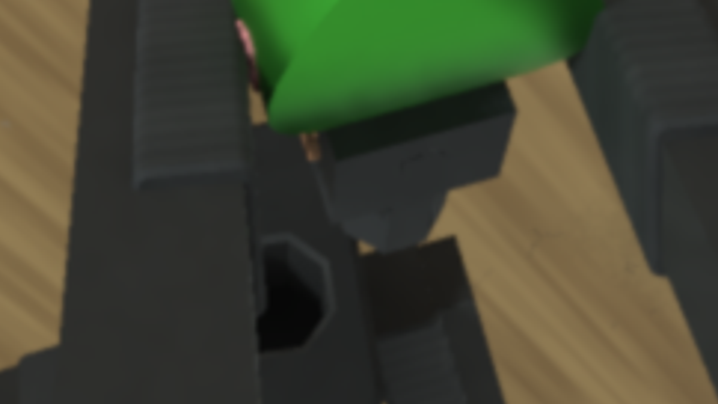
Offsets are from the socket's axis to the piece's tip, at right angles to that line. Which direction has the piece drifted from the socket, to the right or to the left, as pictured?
It has drifted to the right.
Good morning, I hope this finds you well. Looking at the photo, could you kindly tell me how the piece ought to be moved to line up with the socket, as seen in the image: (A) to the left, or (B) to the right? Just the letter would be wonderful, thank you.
A
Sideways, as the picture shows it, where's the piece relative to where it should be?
Too far right
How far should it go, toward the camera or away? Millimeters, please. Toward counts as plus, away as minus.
+6.9 mm
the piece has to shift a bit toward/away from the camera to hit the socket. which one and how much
toward, 6.9 mm
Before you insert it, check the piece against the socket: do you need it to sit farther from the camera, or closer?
Closer
